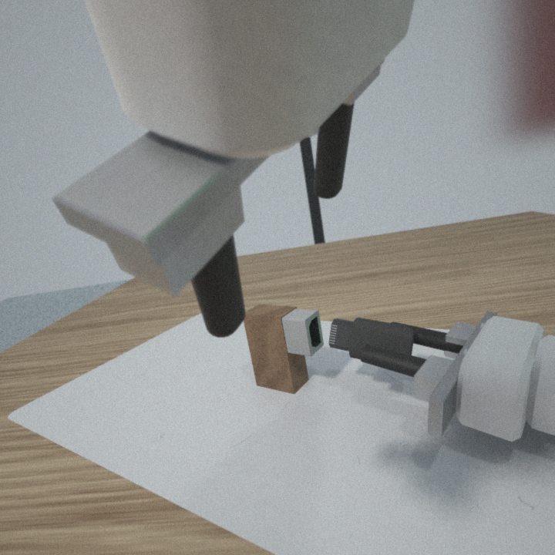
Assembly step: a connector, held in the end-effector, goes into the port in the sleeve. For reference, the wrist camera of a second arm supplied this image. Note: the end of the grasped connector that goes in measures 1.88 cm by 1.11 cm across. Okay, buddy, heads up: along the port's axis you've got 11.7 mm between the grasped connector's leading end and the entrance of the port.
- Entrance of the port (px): [314, 333]
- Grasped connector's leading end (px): [332, 332]
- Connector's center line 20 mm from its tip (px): [362, 338]
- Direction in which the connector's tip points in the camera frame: [-0.90, -0.13, 0.42]
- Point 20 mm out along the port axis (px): [342, 336]
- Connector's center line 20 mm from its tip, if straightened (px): [361, 335]
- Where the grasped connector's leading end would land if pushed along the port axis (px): [316, 331]
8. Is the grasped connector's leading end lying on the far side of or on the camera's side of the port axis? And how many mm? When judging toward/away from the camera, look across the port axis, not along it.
2.5 mm to the far side
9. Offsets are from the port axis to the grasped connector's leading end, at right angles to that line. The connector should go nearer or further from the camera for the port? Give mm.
Nearer, 2.5 mm.
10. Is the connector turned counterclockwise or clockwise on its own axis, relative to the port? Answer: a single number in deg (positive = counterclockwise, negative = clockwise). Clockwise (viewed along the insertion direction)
-21
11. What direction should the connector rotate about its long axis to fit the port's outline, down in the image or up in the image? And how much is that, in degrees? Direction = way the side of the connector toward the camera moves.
21° down
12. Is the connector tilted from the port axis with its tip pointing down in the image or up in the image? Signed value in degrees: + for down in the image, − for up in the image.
-5
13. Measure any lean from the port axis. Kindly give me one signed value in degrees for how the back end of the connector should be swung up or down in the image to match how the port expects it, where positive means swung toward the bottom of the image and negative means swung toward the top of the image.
-5°
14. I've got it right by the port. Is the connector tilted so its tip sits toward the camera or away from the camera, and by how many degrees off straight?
Tip toward the camera, 12°
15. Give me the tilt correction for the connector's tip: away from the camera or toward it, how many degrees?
Away from the camera, 12°
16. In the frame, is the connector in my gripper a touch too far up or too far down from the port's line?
up
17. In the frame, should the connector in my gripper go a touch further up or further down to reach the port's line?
down
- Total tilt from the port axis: 13°
